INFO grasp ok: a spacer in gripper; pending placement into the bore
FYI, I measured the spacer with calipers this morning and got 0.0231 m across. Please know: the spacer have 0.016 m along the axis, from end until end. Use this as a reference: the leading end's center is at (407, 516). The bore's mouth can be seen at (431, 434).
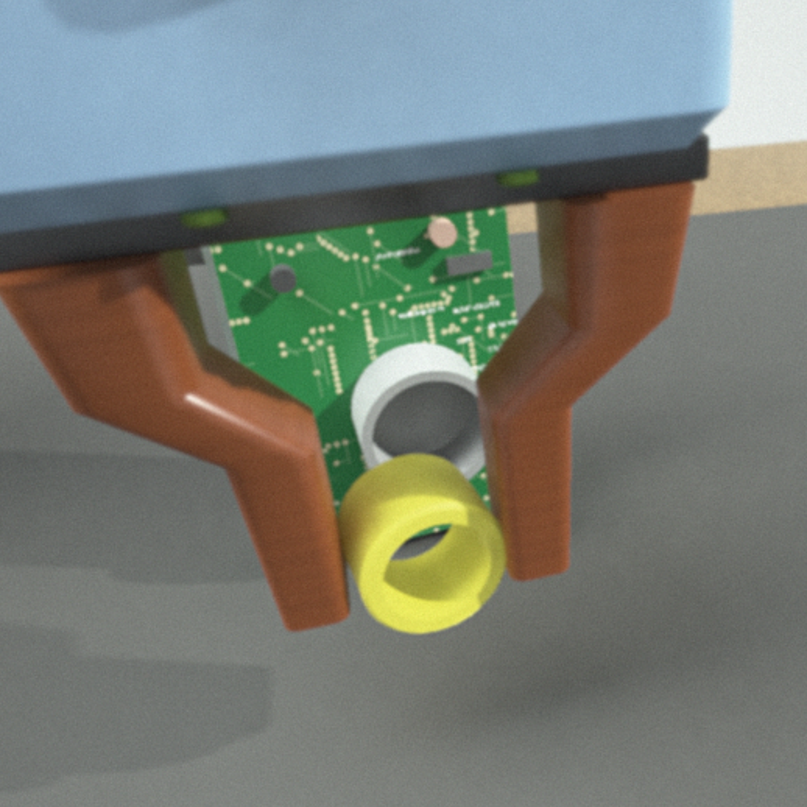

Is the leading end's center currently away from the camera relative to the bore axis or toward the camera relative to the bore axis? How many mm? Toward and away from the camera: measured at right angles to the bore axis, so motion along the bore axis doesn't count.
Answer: toward, 7.2 mm
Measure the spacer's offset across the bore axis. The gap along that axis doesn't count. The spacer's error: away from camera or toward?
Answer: Toward the camera.
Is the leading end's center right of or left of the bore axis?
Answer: left
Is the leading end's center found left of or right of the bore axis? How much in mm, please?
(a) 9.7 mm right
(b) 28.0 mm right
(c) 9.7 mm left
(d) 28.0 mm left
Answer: c
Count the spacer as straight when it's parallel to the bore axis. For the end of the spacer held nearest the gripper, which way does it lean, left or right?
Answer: right
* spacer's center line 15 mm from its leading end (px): (435, 567)
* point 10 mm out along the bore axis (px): (442, 457)
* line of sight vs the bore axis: 29.8 degrees
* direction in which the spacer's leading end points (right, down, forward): [-0.42, -0.41, 0.81]
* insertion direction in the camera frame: [-0.33, -0.43, 0.84]
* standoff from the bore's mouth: 34.9 mm
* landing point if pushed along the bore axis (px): (374, 423)
